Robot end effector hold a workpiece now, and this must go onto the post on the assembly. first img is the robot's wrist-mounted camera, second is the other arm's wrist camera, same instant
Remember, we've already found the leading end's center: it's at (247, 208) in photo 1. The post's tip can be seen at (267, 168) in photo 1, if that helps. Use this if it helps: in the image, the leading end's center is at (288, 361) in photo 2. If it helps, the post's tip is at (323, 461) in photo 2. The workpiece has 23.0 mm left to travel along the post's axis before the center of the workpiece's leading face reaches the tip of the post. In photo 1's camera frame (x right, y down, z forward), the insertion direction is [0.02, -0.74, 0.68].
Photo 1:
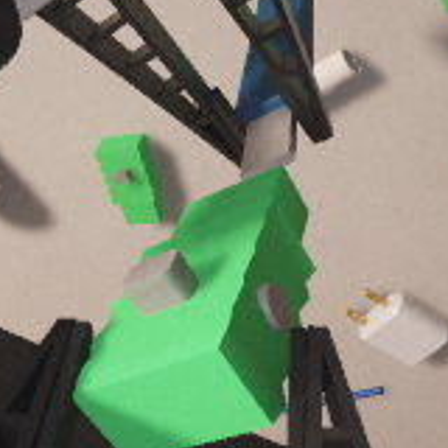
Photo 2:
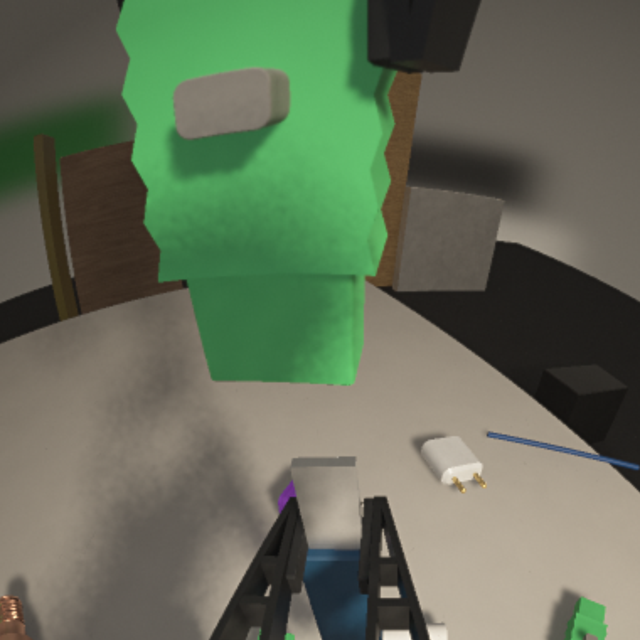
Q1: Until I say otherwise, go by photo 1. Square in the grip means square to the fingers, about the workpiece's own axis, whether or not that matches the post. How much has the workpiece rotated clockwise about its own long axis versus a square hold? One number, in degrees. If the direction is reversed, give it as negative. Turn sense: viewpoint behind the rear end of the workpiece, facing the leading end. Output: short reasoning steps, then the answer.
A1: Across its leading end, its midline runs from (232, 184) to (261, 231)
Square in the fingers, that would run from (247, 181) to (247, 233)
So it's rolled about 29° counterclockwise
Final answer: -29
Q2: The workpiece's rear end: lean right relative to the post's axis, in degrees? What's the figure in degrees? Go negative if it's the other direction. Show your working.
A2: Leading end at (247, 208)
30 mm back along its center line: (204, 316)
If it were straight, that would be at (232, 330)
The difference has a component of 28.8 px left
At about 7.27 px/mm, that's 28.8 / 7.27 = 4.0 mm
Its rear end leans asin(4.0 / 30) = 8° that way, so its leading end points right
Final answer: -8
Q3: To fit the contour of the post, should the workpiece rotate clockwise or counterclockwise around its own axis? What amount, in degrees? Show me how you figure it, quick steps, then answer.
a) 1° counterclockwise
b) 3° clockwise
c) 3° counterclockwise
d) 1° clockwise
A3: Across its leading end, its midline runs from (232, 184) to (261, 231)
Matched to the post, that would run from (231, 184) to (263, 231)
So it's rolled about 3° clockwise
Final answer: c
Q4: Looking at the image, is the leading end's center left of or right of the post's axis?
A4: left
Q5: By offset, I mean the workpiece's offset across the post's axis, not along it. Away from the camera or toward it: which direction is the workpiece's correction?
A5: Away from the camera.
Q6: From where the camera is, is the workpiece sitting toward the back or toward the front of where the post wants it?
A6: front
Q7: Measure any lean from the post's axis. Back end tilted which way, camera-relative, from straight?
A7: Toward the camera.
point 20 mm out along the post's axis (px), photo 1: (261, 226)
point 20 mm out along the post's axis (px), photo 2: (308, 359)
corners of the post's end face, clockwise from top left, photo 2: (292, 457), (356, 456), (355, 466), (289, 467)
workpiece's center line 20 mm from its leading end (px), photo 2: (274, 218)
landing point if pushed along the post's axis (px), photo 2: (310, 485)
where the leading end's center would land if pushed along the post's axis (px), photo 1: (256, 142)
